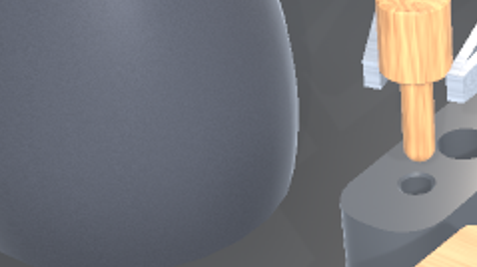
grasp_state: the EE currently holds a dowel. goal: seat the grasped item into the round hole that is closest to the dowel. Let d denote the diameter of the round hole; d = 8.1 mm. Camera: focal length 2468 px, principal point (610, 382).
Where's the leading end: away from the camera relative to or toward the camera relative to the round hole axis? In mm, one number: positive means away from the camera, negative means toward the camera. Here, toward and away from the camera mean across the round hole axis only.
+0.6
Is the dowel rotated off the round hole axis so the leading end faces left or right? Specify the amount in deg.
1° left
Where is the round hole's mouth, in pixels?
(416, 183)
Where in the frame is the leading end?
(419, 159)
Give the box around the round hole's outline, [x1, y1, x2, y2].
[399, 174, 433, 193]
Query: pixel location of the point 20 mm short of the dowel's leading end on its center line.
(416, 86)
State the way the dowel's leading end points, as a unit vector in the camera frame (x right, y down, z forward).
[-0.01, 0.80, 0.59]
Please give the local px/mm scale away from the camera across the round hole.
2.4
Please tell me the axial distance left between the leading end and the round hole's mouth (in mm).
6.5
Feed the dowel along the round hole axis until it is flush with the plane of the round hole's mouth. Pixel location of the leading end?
(421, 181)
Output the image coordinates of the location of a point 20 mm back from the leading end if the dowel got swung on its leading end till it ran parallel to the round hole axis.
(414, 89)
